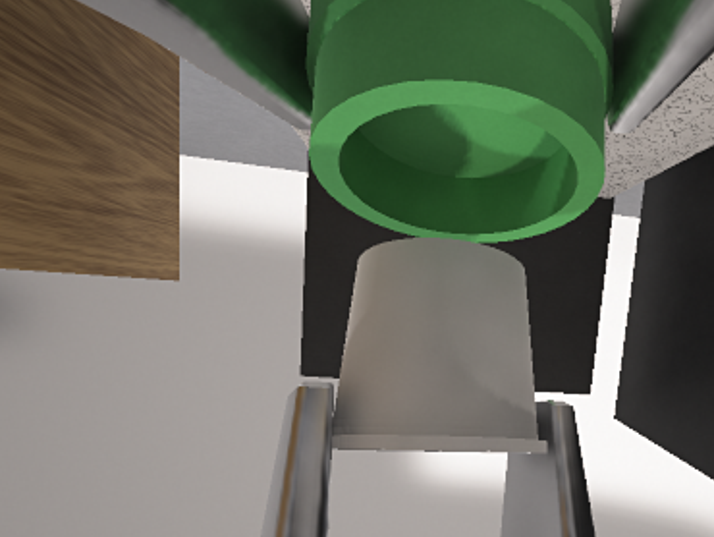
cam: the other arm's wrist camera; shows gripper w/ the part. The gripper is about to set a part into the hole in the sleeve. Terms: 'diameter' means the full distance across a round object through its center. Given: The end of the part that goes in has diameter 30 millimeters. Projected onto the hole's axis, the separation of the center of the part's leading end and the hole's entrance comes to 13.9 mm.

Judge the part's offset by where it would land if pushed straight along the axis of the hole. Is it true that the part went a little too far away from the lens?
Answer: Yes
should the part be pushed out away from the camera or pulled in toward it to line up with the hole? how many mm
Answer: pulled in toward the camera, 6.4 mm
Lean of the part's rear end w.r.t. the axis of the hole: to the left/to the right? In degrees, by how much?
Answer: 0°
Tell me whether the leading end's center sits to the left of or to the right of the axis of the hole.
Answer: Left
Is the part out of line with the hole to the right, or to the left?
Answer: left
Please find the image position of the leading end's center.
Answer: (443, 272)
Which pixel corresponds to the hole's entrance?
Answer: (460, 184)
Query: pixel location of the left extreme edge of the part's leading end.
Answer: (359, 267)
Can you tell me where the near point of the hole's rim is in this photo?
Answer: (465, 105)
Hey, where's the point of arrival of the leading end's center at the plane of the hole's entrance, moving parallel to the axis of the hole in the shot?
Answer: (445, 201)
